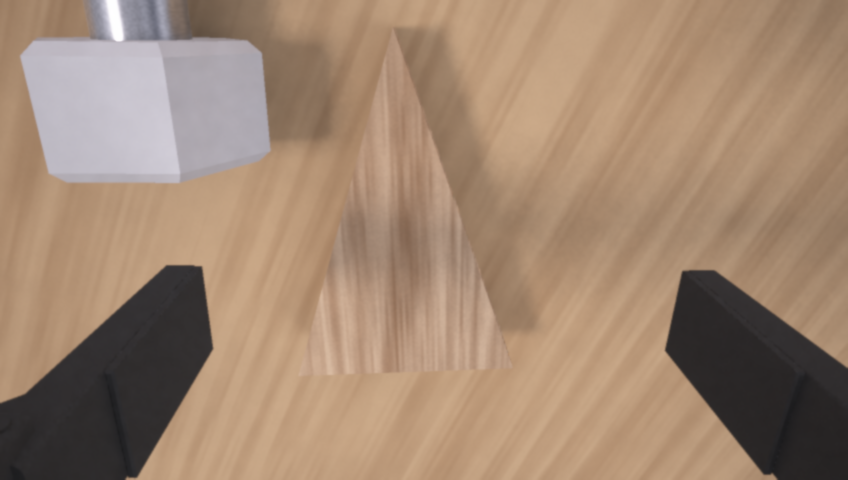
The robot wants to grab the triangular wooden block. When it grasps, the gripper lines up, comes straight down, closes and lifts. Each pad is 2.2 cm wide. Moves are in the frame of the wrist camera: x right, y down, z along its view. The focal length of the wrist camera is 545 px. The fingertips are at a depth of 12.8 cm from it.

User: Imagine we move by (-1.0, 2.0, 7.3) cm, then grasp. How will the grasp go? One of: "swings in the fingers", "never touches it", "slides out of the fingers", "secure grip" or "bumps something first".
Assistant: secure grip

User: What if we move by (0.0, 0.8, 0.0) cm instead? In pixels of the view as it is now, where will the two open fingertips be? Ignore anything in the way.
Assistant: (208, 342) and (672, 344)

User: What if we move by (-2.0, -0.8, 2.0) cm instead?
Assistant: (164, 270) and (566, 274)

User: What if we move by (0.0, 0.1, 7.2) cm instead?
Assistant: (286, 285) and (584, 287)

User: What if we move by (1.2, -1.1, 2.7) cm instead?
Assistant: (288, 255) and (671, 259)
